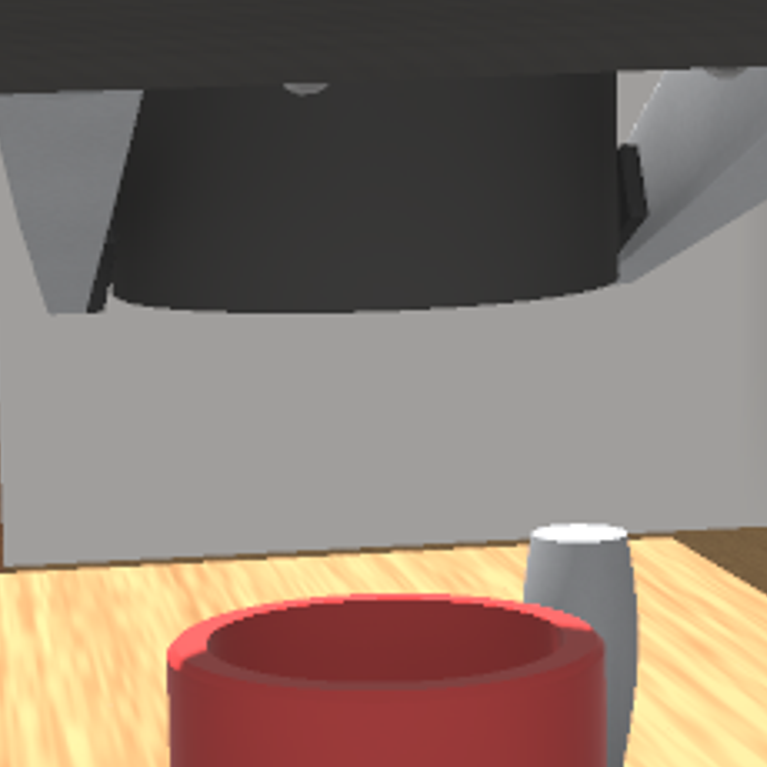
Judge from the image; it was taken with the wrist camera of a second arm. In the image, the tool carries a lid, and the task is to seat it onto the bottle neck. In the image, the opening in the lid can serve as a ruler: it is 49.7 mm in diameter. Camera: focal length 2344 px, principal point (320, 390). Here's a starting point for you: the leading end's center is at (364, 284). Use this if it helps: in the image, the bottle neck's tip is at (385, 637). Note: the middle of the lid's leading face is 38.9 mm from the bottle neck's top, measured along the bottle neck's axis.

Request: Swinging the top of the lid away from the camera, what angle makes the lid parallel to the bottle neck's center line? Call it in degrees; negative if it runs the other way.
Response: 1
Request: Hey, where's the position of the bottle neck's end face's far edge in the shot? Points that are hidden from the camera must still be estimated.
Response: (383, 593)
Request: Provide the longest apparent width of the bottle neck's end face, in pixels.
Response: 420
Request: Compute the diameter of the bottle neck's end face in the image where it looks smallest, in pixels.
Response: 98
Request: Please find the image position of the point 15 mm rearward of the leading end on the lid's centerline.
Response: (360, 143)
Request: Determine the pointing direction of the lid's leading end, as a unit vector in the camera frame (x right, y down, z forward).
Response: [0.03, 0.99, 0.14]
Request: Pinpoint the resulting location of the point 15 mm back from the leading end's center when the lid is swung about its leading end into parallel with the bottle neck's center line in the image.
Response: (362, 143)
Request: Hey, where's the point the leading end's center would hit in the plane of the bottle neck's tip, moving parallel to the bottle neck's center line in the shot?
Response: (372, 642)
